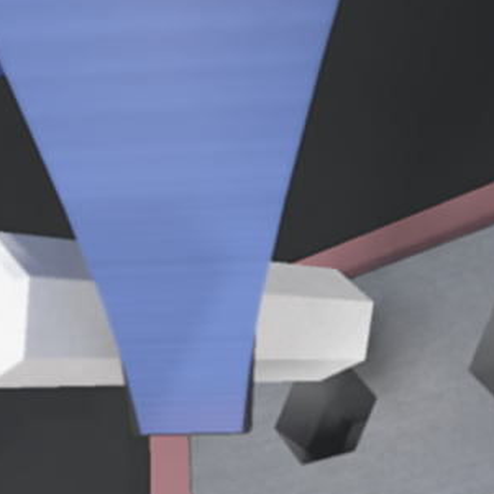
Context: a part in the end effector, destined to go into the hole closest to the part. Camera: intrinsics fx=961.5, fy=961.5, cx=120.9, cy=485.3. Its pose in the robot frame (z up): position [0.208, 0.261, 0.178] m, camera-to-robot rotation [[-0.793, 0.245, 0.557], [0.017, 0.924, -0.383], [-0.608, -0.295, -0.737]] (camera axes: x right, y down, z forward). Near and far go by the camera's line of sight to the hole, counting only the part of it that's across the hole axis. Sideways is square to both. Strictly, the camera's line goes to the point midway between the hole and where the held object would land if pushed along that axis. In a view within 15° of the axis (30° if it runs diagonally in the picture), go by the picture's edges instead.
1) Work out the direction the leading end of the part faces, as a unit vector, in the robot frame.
[-0.23, -0.33, -0.92]

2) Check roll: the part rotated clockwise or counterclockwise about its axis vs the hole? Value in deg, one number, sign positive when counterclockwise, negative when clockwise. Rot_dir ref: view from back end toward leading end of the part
1.8

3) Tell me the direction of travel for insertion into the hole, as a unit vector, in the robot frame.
[0.00, 0.00, -1.00]

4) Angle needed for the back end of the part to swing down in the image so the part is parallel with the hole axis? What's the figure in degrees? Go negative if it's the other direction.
-22.2

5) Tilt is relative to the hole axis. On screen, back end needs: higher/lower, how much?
Higher, 22.2°

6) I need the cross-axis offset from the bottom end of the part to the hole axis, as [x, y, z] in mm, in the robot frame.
[5.8, 12.6, 0.0]

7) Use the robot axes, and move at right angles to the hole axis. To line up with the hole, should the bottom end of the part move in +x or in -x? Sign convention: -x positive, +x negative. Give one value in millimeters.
-6

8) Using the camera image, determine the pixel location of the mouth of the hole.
(323, 413)

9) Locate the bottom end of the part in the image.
(332, 325)

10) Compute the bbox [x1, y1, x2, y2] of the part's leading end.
[297, 280, 369, 370]

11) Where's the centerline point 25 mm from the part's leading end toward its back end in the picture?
(236, 321)

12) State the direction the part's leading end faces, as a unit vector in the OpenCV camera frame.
[0.74, -0.09, 0.67]

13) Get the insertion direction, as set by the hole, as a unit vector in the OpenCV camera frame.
[0.61, 0.29, 0.74]

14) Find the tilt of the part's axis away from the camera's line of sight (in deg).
35.2

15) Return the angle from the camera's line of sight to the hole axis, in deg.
34.7

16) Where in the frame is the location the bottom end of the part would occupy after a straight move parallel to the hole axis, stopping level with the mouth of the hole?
(347, 339)
